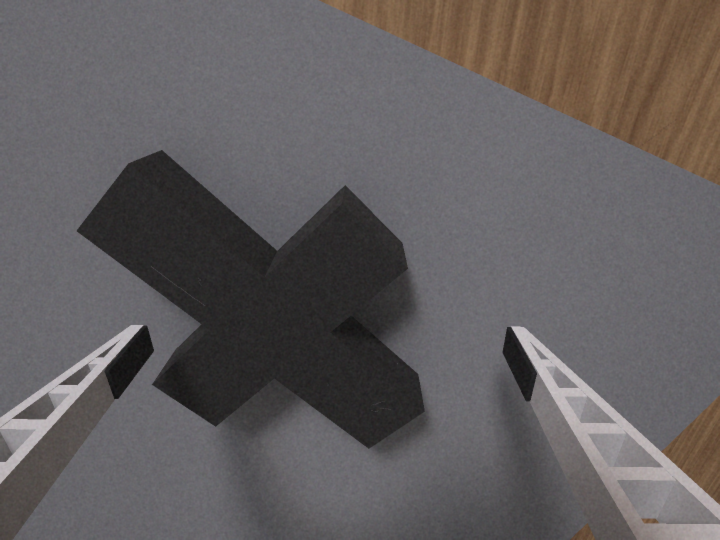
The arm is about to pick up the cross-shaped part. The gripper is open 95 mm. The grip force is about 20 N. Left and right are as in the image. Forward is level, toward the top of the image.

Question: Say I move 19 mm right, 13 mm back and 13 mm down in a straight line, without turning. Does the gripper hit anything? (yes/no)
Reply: yes
